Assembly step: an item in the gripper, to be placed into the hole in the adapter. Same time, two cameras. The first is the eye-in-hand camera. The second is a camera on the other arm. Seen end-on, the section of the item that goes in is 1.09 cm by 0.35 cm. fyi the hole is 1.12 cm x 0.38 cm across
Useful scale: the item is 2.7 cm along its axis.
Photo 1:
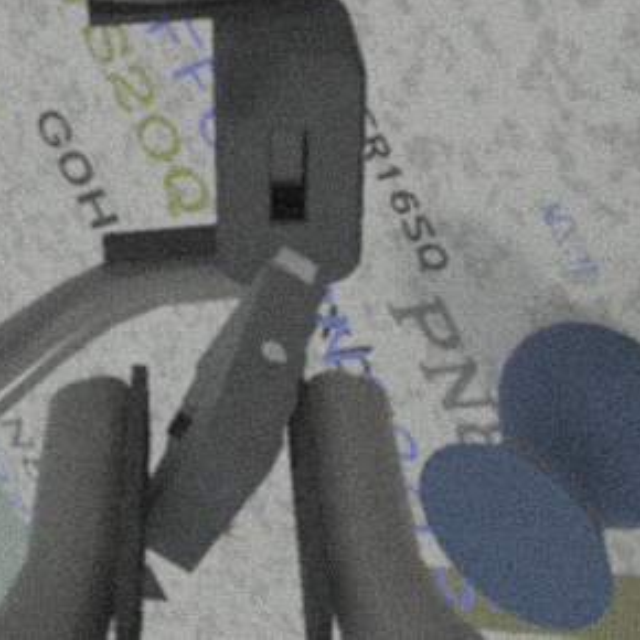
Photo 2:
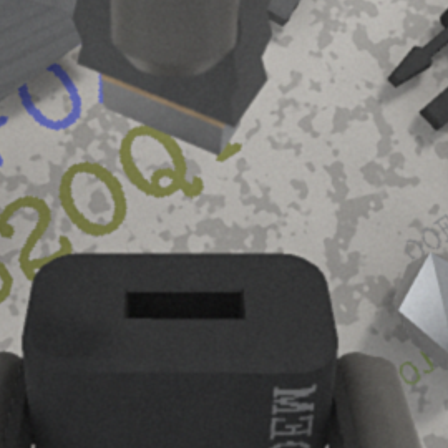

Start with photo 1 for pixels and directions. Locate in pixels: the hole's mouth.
(289, 177)
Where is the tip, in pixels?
(272, 294)
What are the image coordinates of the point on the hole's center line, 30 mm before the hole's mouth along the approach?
(312, 348)
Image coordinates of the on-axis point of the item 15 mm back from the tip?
(234, 401)
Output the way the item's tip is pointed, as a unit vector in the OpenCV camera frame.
[0.25, -0.40, 0.88]
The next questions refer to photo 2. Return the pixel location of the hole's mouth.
(184, 303)
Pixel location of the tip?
(171, 118)
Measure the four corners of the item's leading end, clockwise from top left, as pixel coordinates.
(127, 84), (236, 128), (218, 155), (106, 109)
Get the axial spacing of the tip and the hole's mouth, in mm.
23.4
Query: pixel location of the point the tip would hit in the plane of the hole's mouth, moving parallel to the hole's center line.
(172, 326)
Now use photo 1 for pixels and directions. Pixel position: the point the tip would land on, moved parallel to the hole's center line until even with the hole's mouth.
(260, 169)
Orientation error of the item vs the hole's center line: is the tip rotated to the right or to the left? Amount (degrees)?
15° right
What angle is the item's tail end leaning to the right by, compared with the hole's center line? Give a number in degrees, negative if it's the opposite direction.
-15
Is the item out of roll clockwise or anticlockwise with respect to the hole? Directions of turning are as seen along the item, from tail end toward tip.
clockwise
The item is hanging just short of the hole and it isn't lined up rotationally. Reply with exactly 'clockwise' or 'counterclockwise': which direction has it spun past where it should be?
clockwise
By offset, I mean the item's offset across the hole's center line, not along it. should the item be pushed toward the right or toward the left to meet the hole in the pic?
toward the right
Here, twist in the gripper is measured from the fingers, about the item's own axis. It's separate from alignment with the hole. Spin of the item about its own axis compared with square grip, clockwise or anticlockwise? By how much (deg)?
29° clockwise
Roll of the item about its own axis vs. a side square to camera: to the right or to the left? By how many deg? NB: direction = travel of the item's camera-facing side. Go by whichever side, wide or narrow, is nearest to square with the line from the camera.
13° right
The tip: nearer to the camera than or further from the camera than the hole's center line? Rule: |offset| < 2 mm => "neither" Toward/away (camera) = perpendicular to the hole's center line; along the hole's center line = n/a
neither
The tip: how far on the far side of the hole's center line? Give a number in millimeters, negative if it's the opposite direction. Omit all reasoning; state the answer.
-1.4
